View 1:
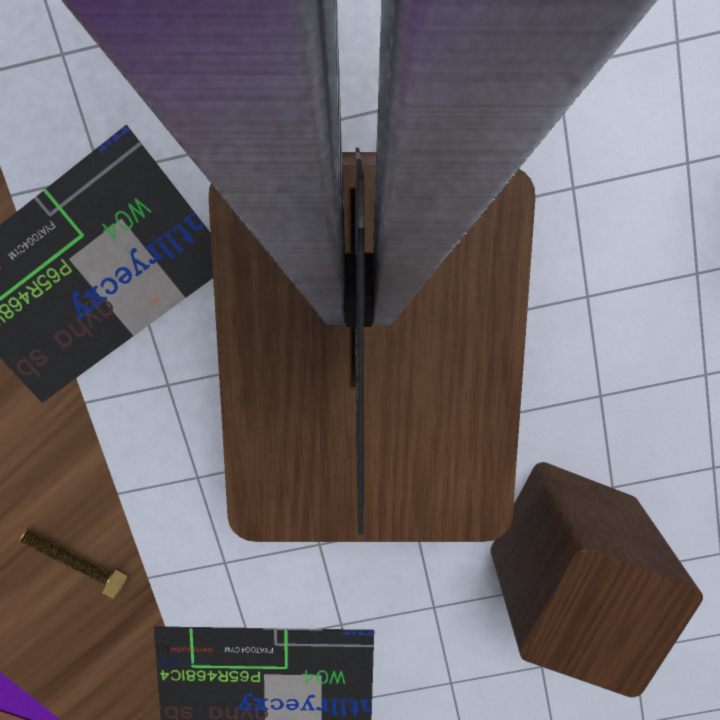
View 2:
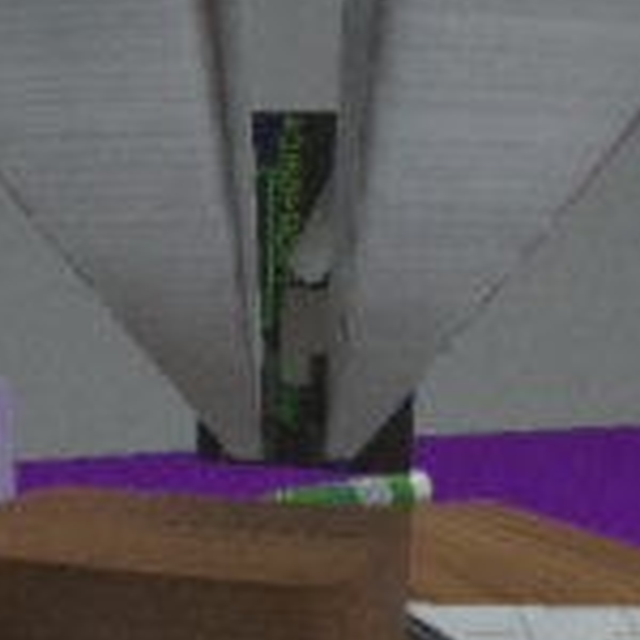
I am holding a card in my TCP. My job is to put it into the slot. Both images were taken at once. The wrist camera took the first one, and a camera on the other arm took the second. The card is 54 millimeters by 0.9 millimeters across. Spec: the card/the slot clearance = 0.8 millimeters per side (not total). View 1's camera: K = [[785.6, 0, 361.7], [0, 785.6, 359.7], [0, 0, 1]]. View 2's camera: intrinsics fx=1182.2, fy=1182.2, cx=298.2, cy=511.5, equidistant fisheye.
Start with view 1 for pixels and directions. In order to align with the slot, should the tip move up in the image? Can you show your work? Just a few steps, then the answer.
Tip at [357, 260], slot at [355, 293]
Gap along the axis ≈ 15.9 mm
Pushed straight in, it lands at [357, 248]
Its miss has a component of 44.8 px up in the image
Scale that way ≈ 3.64 px/mm
Offset = 44.8 / 3.64 = 12.3 mm
So: No
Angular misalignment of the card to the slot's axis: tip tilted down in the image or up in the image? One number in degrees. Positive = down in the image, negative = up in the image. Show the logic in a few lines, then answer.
Tip at [357, 260]
50 mm back along its center line: [358, 309]
If it were straight, that would be at [356, 312]
The difference has a component of 3.7 px up in the image
At about 5.14 px/mm, that's 3.7 / 5.14 = 0.7 mm
Its back end leans asin(0.7 / 50) = 1° that way, so its tip points down in the image
So: 1
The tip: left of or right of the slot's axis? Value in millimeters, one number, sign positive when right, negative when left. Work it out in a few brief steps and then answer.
Tip at [357, 260], slot at [355, 293]
Gap along the axis ≈ 15.9 mm
Pushed straight in, it lands at [357, 248]
Its miss has a component of 2.0 px right
Scale that way ≈ 3.7 px/mm
Offset = 2.0 / 3.7 = 0.5 mm
So: 0.5
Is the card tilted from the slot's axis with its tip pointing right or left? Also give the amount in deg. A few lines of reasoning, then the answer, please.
Tip at [357, 260]
50 mm back along its center line: [358, 309]
If it were straight, that would be at [356, 312]
The difference has a component of 2.3 px right
At about 5.31 px/mm, that's 2.3 / 5.31 = 0.4 mm
Its back end leans asin(0.4 / 50) = 0° that way
So: 0°
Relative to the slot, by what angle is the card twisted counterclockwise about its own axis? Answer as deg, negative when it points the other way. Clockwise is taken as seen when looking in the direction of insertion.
0
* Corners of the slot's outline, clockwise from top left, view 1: [350, 189], [360, 189], [359, 388], [351, 388]
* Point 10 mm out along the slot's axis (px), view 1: [355, 302]
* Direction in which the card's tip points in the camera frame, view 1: [-0.01, -0.31, 0.95]
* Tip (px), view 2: [302, 468]
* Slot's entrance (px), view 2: [254, 528]
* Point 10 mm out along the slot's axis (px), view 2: [254, 488]
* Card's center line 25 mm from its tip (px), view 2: [304, 365]
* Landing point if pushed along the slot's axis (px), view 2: [301, 532]
